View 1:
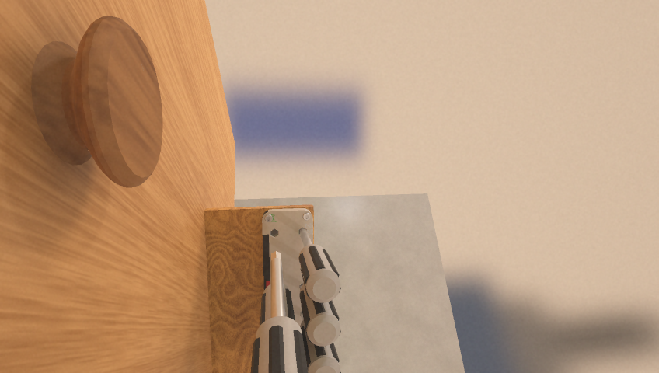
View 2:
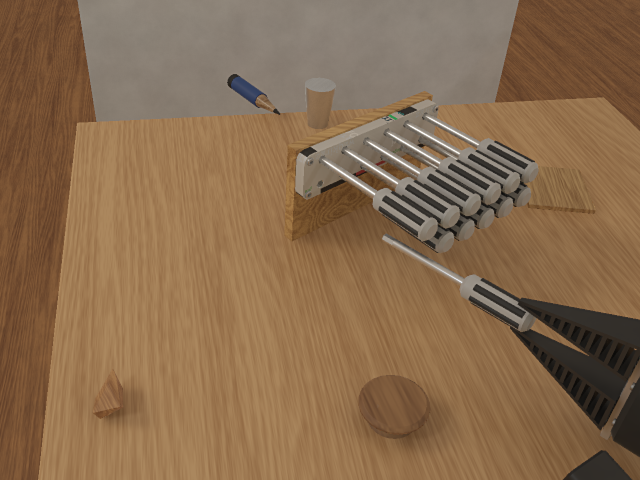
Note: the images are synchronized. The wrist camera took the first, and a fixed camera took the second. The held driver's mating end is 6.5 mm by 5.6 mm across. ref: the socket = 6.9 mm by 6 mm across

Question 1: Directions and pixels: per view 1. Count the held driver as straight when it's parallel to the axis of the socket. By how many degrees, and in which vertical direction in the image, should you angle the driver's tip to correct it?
7° down
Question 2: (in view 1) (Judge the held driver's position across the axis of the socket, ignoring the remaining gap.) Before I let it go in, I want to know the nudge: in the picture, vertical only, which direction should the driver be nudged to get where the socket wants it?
Down
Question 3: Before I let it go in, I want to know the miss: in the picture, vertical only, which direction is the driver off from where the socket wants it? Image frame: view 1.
Up
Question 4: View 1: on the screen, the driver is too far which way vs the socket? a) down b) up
b
